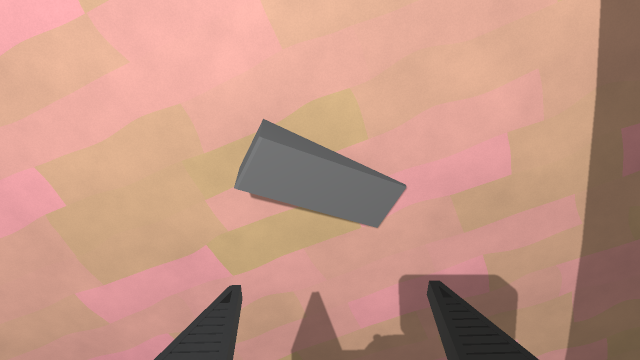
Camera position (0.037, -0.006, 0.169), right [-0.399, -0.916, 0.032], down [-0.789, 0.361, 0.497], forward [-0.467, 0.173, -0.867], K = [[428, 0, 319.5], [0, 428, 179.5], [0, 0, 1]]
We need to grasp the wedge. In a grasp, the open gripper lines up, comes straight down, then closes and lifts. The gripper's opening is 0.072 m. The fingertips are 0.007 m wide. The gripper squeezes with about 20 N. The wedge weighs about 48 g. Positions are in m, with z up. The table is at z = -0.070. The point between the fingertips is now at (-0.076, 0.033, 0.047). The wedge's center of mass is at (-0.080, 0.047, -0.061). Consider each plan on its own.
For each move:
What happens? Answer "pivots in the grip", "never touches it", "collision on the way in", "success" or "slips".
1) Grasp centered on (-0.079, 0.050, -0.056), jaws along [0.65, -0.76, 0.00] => success
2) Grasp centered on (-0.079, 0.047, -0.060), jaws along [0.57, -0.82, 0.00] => success
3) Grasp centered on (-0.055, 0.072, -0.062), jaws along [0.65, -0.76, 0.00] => success
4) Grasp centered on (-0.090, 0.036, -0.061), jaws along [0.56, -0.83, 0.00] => success
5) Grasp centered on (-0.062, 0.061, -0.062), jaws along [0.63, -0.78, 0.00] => success
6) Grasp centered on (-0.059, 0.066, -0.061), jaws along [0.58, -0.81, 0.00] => success
